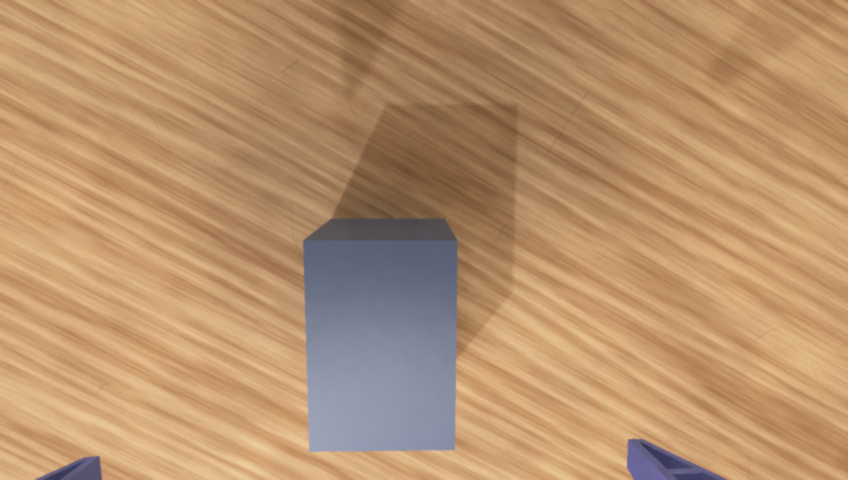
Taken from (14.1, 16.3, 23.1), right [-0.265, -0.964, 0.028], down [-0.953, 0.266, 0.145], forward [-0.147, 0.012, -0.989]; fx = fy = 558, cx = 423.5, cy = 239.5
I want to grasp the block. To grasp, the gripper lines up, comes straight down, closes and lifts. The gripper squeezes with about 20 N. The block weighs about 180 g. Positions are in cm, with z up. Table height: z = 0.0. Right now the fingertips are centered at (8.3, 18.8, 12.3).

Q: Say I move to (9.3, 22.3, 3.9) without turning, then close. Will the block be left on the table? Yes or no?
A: Yes

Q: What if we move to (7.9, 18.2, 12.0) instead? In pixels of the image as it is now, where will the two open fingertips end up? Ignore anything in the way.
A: (143, 472) and (655, 455)

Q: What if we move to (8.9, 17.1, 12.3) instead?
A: (170, 419) and (700, 403)

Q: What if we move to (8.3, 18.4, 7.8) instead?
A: (199, 380) and (580, 369)

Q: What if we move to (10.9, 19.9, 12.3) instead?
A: (0, 369) and (545, 353)

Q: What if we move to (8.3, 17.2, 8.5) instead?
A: (232, 378) and (629, 366)

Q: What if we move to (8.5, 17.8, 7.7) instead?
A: (218, 367) and (598, 356)

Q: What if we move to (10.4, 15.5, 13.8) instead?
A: (196, 360) and (817, 343)
